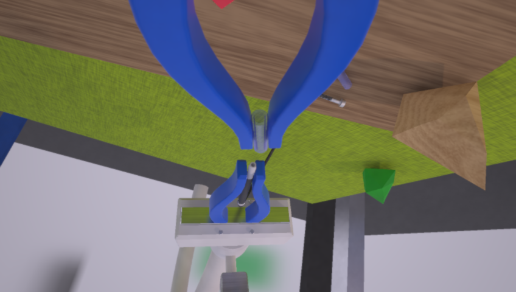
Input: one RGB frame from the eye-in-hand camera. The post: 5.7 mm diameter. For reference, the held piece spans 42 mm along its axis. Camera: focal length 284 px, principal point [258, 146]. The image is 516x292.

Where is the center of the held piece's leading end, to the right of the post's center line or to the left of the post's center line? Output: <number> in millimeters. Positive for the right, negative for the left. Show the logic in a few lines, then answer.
Leading end at [260, 146], post at [253, 164]
Gap along the axis ≈ 23.3 mm
Pushed straight on, it lands at [255, 162]
Its miss has a component of 1.5 px to the right
Scale that way ≈ 1.42 px/mm
Offset = 1.5 / 1.42 = 1.1 mm
=> 1.1
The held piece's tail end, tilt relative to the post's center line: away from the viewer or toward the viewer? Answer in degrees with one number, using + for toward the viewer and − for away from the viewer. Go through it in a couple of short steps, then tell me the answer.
Leading end at [260, 146]
30 mm back along its center line: [259, 127]
If it were straight, that would be at [269, 119]
The difference has a component of 9.1 px toward the viewer
At about 1.5 px/mm, that's 9.1 / 1.5 = 6.1 mm
Its tail end leans asin(6.1 / 30) = 12° that way, so its leading end points away from the viewer
=> 12
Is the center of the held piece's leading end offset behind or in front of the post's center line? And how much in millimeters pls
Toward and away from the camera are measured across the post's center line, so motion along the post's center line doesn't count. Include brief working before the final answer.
Leading end at [260, 146], post at [253, 164]
Gap along the axis ≈ 23.3 mm
Pushed straight on, it lands at [255, 162]
Its miss has a component of 2.6 px away from the viewer
Scale that way ≈ 1.26 px/mm
Offset = 2.6 / 1.26 = 2.1 mm
=> behind, 2.1 mm
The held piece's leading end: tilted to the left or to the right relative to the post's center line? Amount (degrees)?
right, 7°
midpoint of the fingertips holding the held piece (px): [260, 137]
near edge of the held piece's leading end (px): [258, 153]
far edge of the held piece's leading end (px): [262, 140]
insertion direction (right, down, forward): [-0.15, 0.49, 0.86]
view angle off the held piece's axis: 20°
